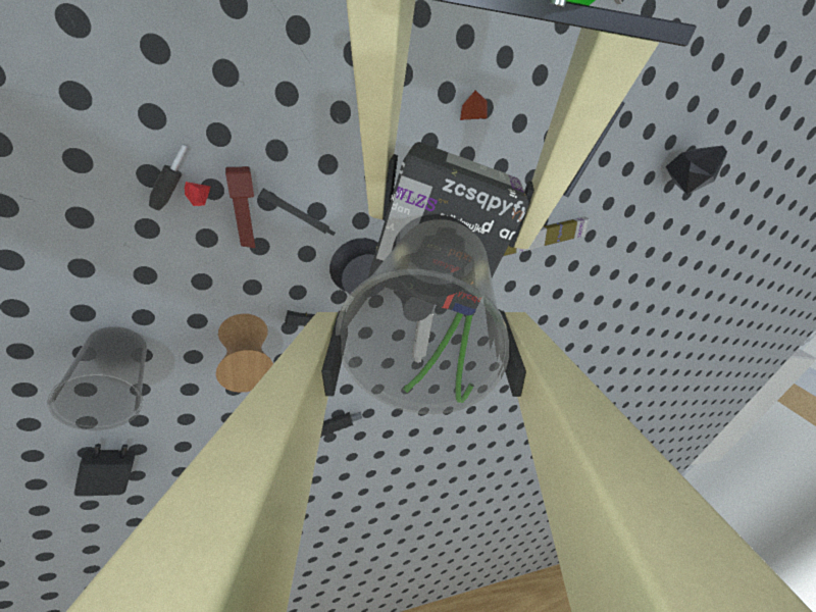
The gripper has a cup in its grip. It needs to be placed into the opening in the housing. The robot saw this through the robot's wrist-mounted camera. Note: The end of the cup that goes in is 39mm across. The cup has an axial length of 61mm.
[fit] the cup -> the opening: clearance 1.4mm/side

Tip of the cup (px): (440, 265)
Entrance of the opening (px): (436, 257)
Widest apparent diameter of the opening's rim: 90 px
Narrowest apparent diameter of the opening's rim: 82 px
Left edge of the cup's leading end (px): (394, 257)
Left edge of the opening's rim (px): (391, 250)
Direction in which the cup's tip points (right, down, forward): [0.17, -0.48, 0.86]
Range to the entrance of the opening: 18.5 cm
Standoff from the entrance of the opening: 18 mm
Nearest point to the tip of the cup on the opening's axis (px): (432, 275)
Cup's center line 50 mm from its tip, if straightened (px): (429, 336)
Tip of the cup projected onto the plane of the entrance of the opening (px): (443, 248)
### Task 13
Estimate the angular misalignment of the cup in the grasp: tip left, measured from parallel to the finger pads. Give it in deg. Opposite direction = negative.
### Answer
-9
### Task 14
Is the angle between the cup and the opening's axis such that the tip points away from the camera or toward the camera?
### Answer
Away
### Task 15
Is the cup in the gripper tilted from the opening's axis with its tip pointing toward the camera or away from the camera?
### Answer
Away
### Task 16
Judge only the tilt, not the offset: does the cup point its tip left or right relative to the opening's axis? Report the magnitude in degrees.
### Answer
Right, 2°
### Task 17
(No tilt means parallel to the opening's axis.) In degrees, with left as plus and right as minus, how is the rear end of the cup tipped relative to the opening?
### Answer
+2°
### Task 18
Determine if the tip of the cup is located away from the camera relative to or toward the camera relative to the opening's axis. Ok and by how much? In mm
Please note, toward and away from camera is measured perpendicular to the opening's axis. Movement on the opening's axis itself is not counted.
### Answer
Toward, 5 mm
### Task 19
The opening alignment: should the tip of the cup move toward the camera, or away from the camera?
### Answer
Away
